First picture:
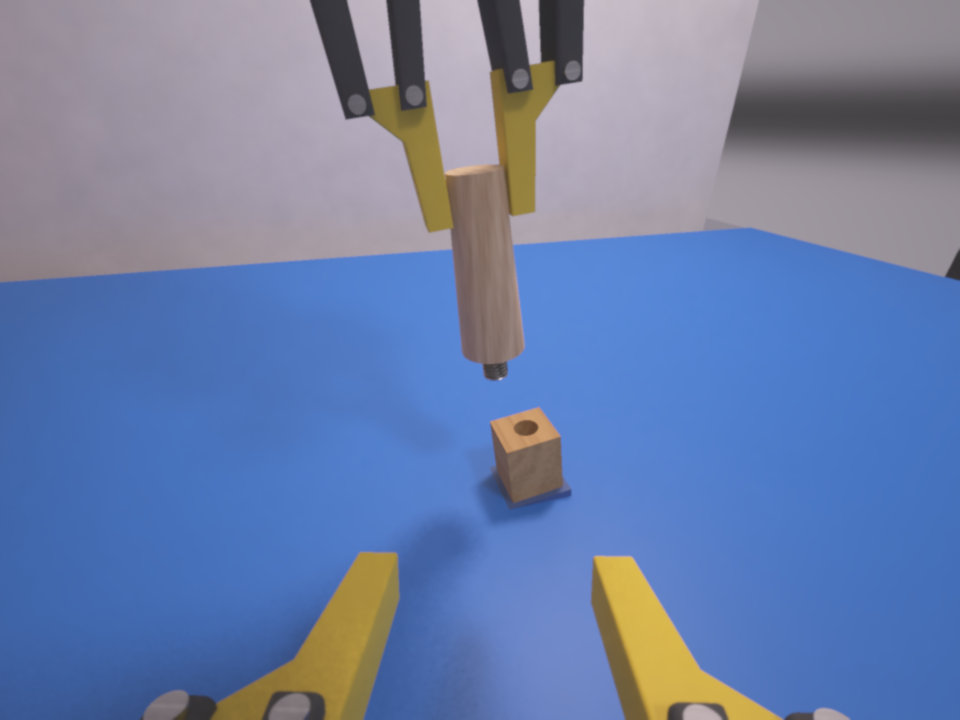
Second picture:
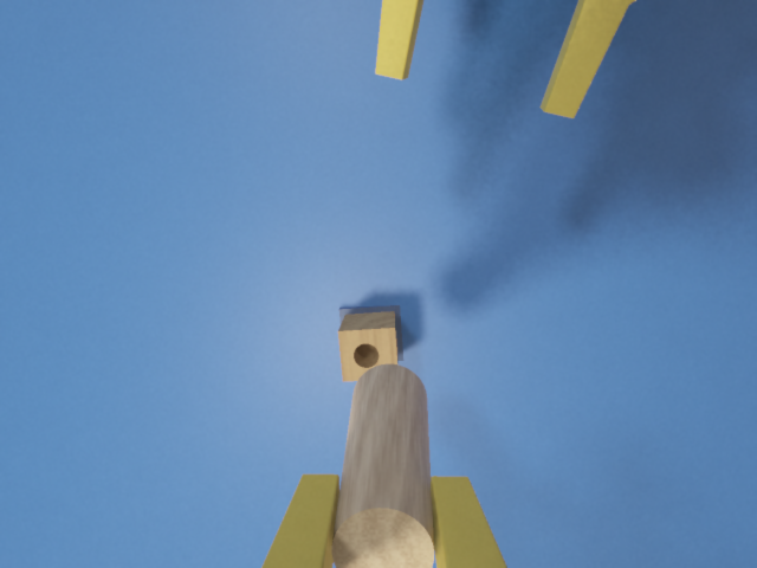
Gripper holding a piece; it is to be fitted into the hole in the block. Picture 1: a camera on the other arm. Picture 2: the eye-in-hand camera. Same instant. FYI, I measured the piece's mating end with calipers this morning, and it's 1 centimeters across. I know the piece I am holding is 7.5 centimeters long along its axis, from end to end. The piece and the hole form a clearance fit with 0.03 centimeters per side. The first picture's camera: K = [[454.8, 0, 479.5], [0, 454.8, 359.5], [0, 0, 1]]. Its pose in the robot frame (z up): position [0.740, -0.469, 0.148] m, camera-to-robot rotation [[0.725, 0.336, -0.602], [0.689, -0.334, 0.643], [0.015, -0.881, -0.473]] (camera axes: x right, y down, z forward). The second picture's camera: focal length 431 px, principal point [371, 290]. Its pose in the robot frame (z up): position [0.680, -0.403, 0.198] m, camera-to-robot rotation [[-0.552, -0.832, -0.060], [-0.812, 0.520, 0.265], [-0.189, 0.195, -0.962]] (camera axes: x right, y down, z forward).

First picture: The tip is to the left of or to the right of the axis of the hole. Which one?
Left
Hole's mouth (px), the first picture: [526, 427]
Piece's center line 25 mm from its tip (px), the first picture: [489, 316]
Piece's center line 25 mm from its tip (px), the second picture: [388, 418]

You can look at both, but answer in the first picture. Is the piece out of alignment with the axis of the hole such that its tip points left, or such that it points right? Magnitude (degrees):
Left, 1°
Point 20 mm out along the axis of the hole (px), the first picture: [522, 389]
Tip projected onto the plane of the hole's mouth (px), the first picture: [503, 433]
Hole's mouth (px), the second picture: [366, 355]

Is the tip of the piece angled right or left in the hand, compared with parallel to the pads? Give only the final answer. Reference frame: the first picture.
Left
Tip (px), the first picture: [495, 374]
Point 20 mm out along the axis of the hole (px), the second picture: [363, 374]

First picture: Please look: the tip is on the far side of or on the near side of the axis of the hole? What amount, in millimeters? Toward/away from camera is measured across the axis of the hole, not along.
Near side, 2.5 mm

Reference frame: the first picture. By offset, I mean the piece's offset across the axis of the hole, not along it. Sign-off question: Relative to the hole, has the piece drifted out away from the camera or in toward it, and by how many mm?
In toward the camera, 2.5 mm
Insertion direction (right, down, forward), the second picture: [0.05, -0.19, 0.98]
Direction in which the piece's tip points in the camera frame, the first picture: [0.11, 0.86, 0.50]
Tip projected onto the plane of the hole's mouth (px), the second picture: [390, 355]
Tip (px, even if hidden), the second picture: [390, 384]
